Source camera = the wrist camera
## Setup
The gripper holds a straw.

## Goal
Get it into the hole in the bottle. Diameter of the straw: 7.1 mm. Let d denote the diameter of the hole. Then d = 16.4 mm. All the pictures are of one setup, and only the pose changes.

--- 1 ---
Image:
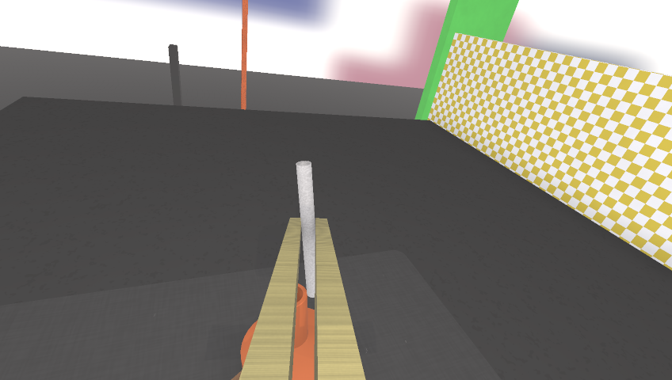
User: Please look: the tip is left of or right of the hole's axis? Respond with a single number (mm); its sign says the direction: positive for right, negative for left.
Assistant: +13.9
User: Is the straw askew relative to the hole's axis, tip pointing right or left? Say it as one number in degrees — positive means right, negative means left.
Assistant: +3
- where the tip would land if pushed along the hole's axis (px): (313, 293)
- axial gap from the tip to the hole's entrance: 0.3 mm

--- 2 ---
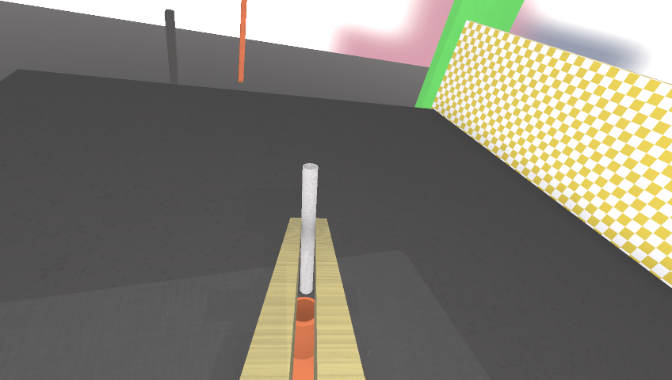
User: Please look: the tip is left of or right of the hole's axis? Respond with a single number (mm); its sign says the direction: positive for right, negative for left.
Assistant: +1.1
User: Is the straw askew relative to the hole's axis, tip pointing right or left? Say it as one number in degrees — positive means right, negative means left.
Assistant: 0
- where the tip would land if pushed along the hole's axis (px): (305, 306)
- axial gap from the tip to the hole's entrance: 14.0 mm

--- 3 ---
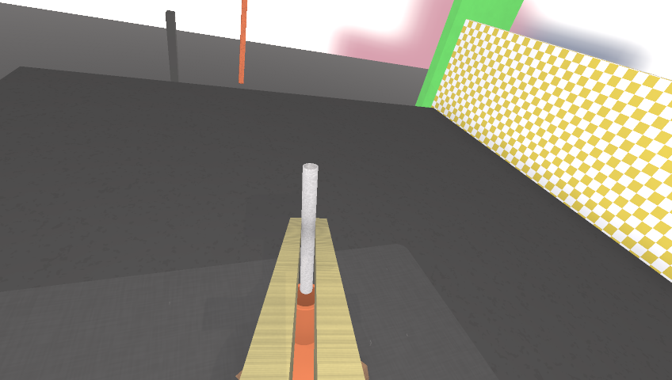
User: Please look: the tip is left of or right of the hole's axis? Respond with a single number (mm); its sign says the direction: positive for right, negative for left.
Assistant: +0.2
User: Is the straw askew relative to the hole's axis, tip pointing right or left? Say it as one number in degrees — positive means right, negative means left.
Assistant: 0
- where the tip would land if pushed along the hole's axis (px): (305, 298)
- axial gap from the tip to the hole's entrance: 7.2 mm

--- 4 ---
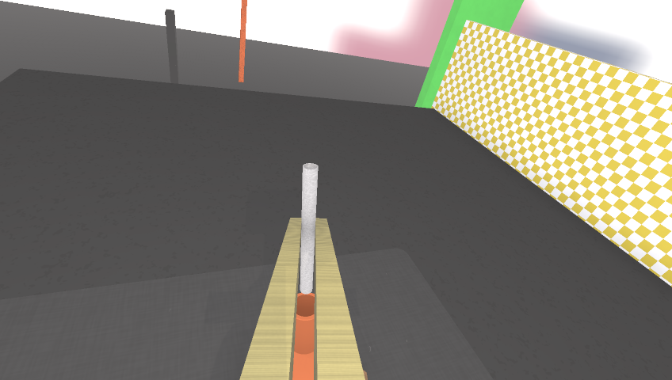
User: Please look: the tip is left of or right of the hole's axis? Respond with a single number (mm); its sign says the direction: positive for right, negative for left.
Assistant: 0.0
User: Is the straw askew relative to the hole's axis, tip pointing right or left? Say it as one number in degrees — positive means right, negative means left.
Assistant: 0
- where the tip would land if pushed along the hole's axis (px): (305, 305)
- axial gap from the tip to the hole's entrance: 13.0 mm
